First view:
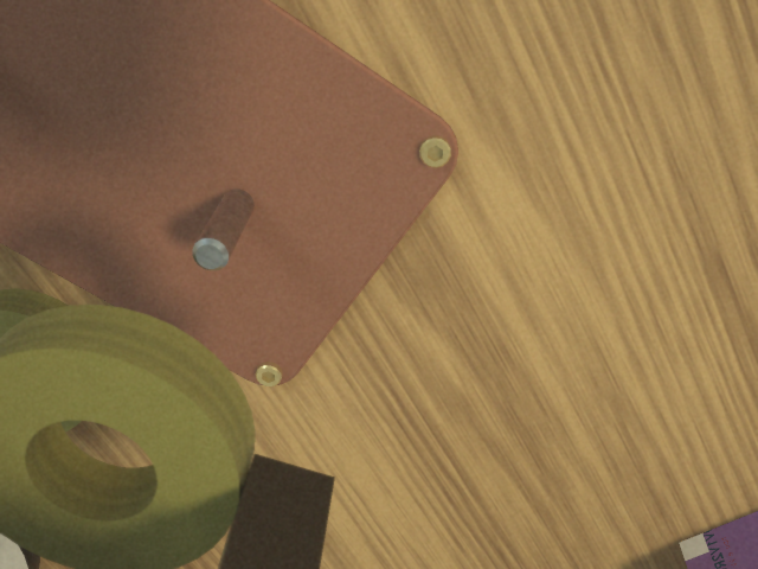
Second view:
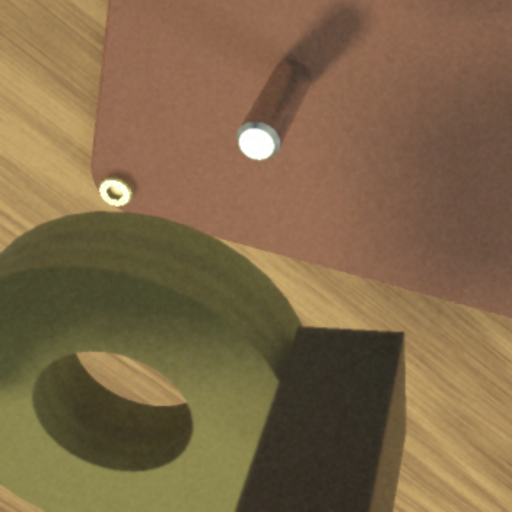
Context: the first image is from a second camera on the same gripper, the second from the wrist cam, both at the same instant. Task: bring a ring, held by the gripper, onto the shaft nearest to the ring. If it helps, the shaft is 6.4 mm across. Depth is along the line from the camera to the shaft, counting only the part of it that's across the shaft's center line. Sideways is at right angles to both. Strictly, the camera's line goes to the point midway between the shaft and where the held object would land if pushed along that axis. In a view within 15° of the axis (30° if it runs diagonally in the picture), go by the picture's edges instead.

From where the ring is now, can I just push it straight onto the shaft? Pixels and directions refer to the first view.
Yes. It's lined up and straight, so push it straight on.
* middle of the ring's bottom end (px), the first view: (119, 421)
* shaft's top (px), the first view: (209, 256)
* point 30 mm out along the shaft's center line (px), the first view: (155, 356)
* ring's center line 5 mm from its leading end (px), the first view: (104, 448)
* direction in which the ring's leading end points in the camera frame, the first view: [0.07, -0.49, 0.87]
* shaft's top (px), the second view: (256, 144)
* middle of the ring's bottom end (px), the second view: (146, 350)
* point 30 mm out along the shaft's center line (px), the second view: (190, 268)
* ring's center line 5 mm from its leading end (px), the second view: (129, 383)
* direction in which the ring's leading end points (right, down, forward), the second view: [0.07, -0.49, 0.87]
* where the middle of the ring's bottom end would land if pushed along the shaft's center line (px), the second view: (256, 144)
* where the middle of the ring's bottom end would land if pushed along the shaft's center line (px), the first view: (209, 256)
